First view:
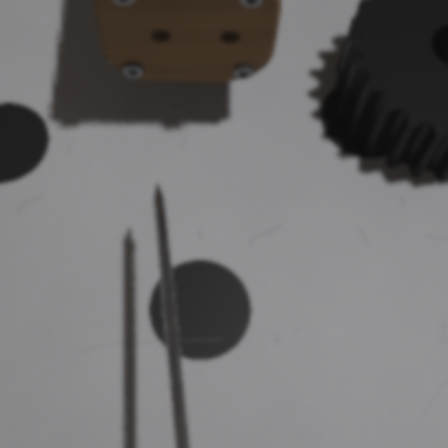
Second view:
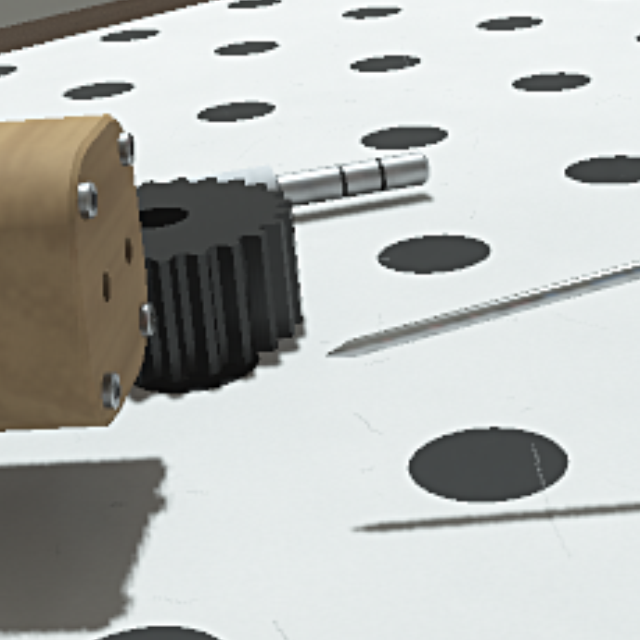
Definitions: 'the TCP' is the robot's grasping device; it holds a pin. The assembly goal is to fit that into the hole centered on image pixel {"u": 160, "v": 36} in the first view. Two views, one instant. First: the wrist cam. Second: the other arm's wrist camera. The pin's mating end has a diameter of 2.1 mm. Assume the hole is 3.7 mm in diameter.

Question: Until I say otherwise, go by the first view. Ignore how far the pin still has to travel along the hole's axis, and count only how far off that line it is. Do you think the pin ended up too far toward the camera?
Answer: No
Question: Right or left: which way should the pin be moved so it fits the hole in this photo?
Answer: left
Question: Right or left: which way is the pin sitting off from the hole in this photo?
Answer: right
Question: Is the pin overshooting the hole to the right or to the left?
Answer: right
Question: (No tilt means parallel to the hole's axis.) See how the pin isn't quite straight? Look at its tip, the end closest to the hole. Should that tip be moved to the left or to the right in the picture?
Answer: Right
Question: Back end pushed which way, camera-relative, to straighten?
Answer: Away from the camera.
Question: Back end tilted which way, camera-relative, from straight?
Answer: Toward the camera.
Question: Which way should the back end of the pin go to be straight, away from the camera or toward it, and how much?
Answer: Away from the camera, 10 degrees.
